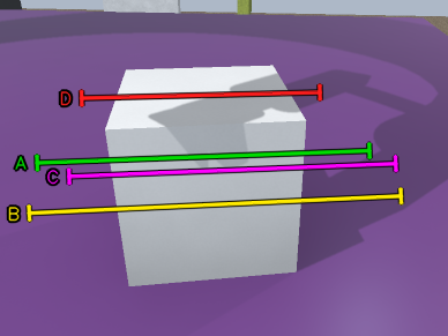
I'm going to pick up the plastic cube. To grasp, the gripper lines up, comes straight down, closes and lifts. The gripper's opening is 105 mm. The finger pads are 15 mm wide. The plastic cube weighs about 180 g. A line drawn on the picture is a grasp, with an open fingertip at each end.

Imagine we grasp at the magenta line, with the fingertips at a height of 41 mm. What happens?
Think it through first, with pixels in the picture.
Open fingertips: (69, 176) and (395, 163)
Way in: clear.
The fingers overlap it by 18 mm from their tips.
Width at the pads: 59 mm
Once gripped, the pads press on it head-on.
Weight: about 180 g
Center of mass: (207, 166), 26 mm horizontally from the middle of where it's gripped
The pads can hold that.
Answer: It's held firmly, and lifts cleanly.
